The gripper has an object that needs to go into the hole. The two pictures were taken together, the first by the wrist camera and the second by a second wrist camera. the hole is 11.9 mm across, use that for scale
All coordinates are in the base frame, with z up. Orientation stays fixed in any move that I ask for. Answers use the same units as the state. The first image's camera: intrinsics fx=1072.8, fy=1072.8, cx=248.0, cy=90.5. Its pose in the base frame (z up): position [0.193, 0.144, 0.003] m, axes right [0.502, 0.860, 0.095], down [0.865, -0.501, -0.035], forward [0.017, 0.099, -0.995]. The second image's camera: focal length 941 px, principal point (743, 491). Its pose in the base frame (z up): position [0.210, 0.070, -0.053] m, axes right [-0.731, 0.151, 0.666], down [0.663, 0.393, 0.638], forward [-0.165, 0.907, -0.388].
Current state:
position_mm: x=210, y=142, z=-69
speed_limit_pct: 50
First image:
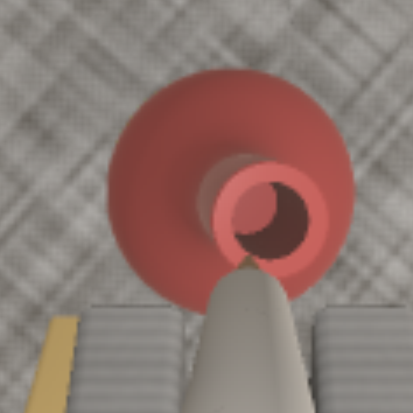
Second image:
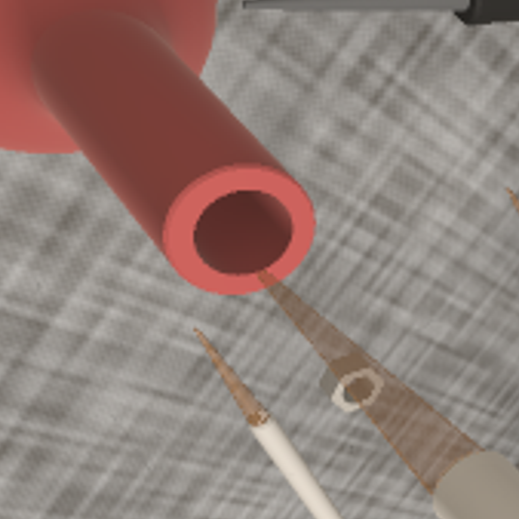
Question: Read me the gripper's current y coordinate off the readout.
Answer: 142 mm
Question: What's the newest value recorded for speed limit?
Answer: 50%
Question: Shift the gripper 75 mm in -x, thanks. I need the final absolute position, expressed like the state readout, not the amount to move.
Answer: x=135, y=142, z=-69
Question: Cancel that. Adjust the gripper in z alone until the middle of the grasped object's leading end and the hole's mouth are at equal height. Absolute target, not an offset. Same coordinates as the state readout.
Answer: x=210, y=142, z=-84
